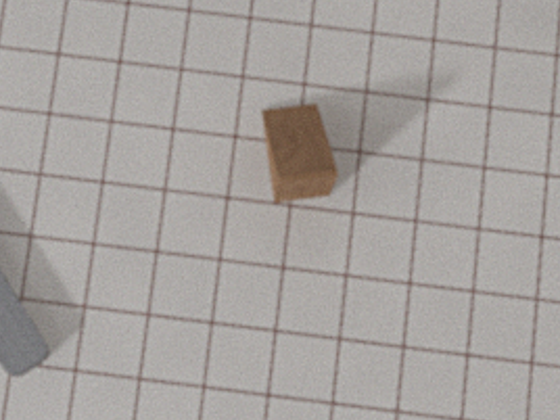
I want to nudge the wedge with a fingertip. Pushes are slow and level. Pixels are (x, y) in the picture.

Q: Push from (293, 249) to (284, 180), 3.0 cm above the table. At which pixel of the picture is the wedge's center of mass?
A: (299, 159)

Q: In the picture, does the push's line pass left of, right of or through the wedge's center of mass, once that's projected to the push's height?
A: Left of it

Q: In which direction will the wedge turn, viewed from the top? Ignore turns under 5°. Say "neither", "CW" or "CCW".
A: CW
